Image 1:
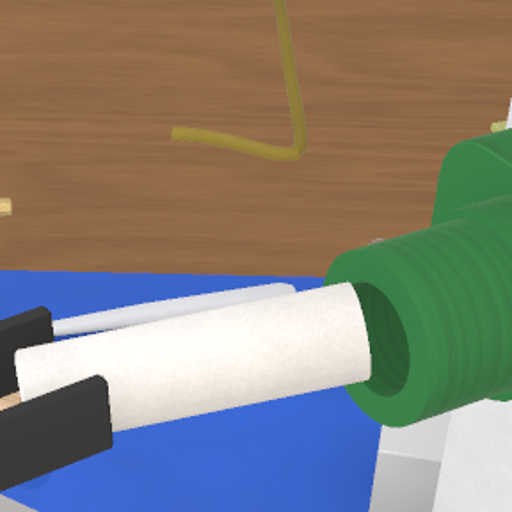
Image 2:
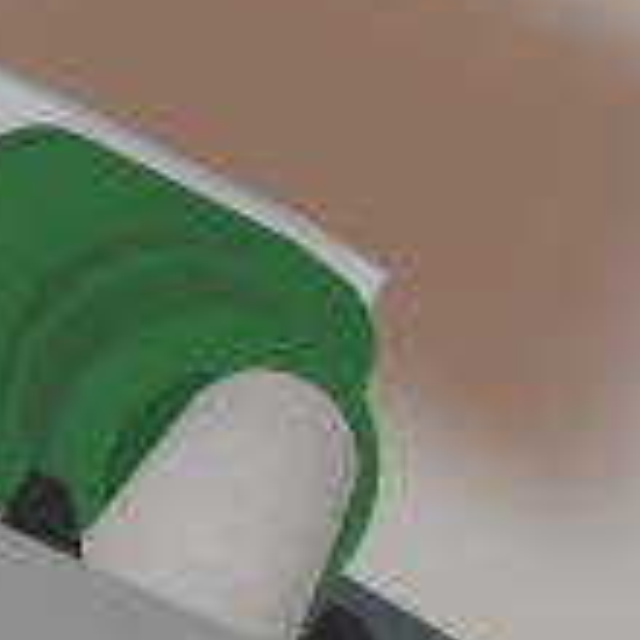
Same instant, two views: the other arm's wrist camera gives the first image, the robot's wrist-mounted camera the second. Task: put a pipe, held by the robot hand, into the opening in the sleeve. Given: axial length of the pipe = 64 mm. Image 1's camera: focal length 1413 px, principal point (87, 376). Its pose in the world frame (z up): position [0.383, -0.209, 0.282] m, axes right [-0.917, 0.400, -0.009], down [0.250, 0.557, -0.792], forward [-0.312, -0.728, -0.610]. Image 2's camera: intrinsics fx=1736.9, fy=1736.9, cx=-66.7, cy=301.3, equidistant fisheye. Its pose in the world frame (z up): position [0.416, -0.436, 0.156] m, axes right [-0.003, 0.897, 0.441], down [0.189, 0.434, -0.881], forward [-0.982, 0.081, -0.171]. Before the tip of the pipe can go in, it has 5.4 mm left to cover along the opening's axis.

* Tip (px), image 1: (357, 331)
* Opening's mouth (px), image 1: (373, 339)
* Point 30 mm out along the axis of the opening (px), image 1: (237, 382)
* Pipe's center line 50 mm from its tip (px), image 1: (95, 384)
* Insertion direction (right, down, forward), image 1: [0.90, -0.27, 0.34]
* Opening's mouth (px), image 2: (215, 480)
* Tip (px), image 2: (263, 461)
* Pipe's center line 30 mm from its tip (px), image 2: (206, 562)
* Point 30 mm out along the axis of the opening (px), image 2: (280, 585)
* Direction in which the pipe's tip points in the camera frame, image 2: [0.34, -0.19, 0.92]
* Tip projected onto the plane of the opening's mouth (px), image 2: (252, 445)
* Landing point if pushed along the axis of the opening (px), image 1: (381, 323)
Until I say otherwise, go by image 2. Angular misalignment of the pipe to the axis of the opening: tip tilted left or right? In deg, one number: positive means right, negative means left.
22
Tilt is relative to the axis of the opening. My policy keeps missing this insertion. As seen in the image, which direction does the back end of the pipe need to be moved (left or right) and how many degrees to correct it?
Right, 22 degrees
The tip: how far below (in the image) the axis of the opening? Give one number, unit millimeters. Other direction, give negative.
-3.6
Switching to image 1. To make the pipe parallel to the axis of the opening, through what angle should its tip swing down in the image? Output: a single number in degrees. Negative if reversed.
-6
